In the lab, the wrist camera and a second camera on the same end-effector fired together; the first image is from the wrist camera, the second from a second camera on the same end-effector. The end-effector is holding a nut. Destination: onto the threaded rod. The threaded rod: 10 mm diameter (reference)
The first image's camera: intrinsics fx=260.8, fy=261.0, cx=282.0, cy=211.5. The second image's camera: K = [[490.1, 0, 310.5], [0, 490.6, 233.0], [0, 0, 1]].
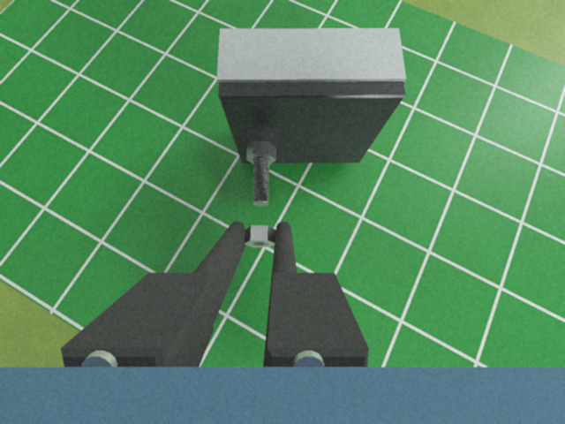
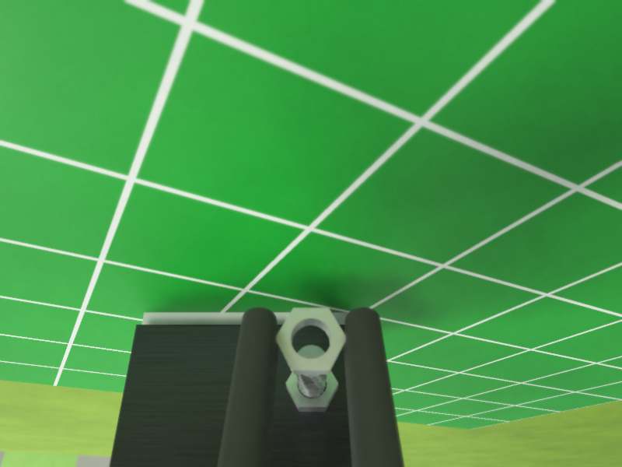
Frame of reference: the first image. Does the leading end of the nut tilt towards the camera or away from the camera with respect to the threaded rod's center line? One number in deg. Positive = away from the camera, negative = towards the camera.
+7
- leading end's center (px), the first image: [260, 229]
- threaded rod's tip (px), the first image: [260, 204]
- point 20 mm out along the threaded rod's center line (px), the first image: [260, 237]
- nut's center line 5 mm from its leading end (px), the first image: [260, 238]
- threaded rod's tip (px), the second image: [311, 360]
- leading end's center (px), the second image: [311, 344]
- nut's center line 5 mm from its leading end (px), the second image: [311, 340]
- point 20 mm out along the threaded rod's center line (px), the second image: [310, 339]
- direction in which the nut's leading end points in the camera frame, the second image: [0.00, 0.39, 0.92]
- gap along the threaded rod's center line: 15.4 mm
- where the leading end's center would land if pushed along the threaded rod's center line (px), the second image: [311, 360]
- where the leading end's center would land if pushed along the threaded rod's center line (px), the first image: [260, 204]
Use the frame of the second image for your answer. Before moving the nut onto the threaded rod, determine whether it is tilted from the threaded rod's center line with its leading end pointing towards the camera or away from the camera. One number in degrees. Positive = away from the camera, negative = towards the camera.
+8
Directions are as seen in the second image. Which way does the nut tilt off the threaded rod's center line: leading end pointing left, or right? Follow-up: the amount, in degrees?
0°
